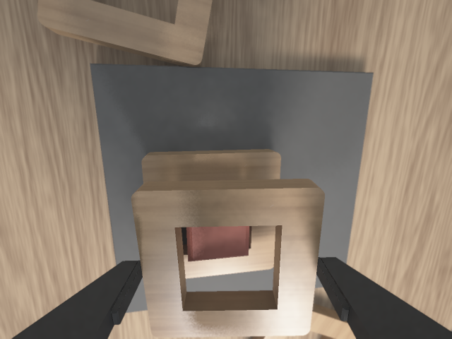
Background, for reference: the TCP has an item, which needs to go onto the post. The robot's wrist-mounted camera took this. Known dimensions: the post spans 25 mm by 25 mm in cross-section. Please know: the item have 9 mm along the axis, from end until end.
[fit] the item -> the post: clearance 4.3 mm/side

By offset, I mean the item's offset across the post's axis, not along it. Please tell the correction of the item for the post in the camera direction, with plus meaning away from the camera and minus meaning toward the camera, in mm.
-5.9 mm
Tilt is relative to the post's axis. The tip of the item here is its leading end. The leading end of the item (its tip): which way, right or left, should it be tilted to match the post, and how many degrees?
Left, 10°
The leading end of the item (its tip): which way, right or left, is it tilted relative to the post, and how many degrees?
Right, 10°
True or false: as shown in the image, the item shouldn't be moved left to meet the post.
False
